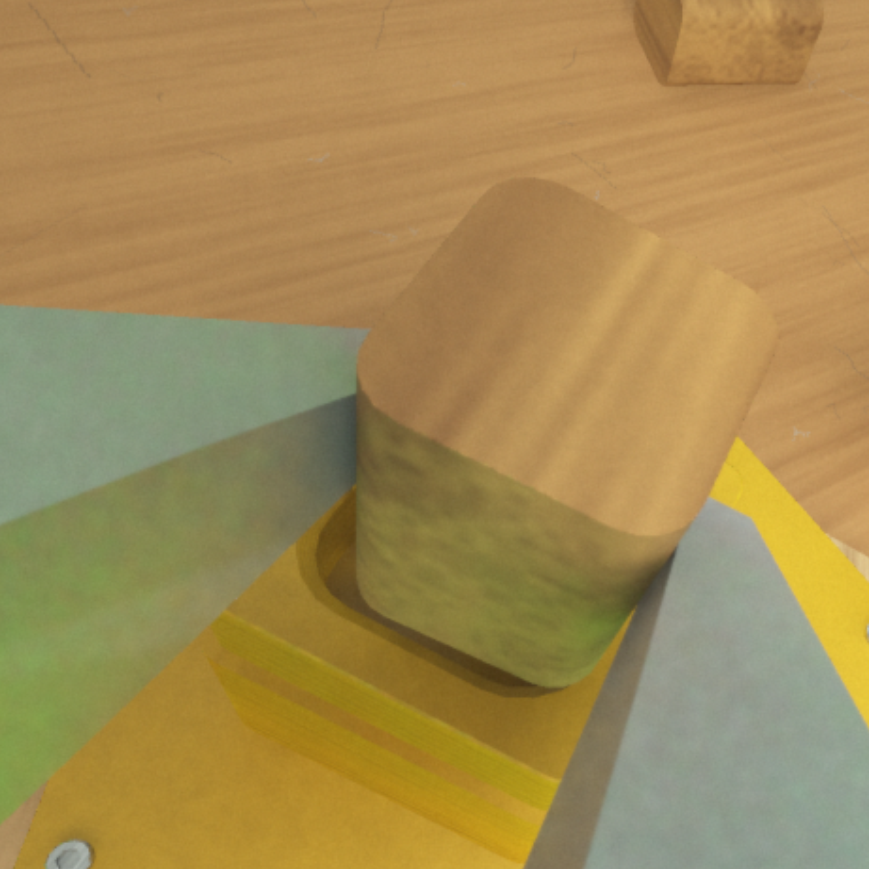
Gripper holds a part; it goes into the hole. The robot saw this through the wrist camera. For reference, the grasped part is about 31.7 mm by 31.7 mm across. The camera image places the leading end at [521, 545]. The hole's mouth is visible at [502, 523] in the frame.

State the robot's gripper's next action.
Swing the part's rear end 3 degrees left, pivoting on its leading end. Turn it 4 degrees clockwise, as seen from its rear end. Shift the part 2.9 mm left and 5.8 mm away from the camera. Then push it straight in.
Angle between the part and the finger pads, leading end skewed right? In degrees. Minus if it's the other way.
0
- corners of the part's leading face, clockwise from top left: [469, 401], [675, 504], [577, 704], [334, 594]
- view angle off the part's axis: 24 degrees
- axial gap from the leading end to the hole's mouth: 6.1 mm
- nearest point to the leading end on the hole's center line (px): [505, 503]
